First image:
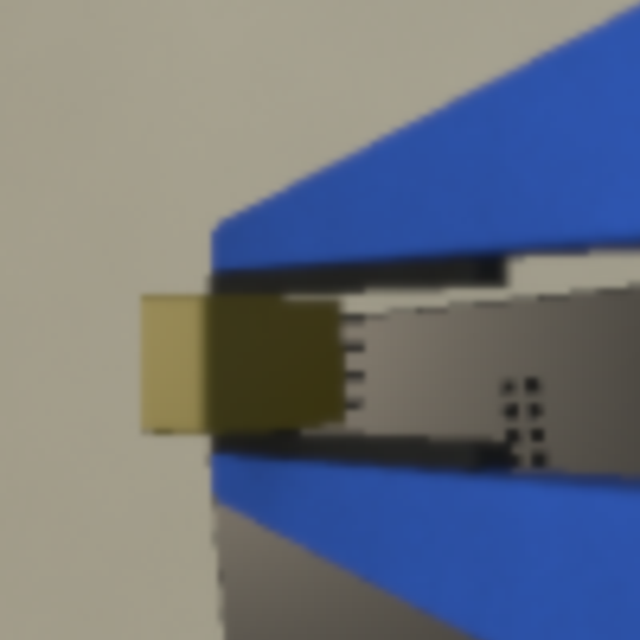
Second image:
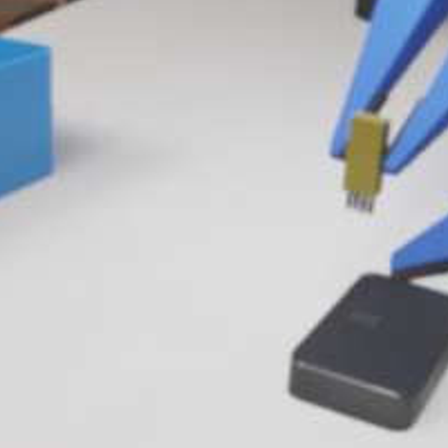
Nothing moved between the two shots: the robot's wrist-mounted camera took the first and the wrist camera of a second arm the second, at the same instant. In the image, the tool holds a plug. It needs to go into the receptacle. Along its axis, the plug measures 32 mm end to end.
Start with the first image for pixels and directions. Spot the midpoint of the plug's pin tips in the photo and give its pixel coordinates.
[348, 361]
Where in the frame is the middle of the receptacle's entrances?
[523, 423]
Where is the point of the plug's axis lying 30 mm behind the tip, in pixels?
[182, 364]
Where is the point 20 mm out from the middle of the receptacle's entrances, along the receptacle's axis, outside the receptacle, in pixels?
[443, 429]
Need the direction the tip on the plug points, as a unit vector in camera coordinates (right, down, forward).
[0.63, 0.01, 0.78]
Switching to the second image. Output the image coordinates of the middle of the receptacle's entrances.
[364, 319]
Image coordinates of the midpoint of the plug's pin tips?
[359, 211]
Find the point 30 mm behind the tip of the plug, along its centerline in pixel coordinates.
[370, 122]
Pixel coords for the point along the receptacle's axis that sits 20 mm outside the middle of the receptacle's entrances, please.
[372, 266]
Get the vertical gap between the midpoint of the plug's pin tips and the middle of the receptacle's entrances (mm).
38 mm
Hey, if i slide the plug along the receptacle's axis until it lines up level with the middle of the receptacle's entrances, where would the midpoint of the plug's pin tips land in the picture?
[345, 314]
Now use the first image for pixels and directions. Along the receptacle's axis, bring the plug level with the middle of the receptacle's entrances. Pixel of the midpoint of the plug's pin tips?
[510, 358]
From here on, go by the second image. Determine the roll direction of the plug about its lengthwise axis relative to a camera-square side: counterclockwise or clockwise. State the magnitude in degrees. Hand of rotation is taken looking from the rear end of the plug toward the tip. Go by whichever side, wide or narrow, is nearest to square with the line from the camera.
Unclear from this view: somewhere between 38° clockwise and 2° counterclockwise. I'd look again from closer, or from another side.
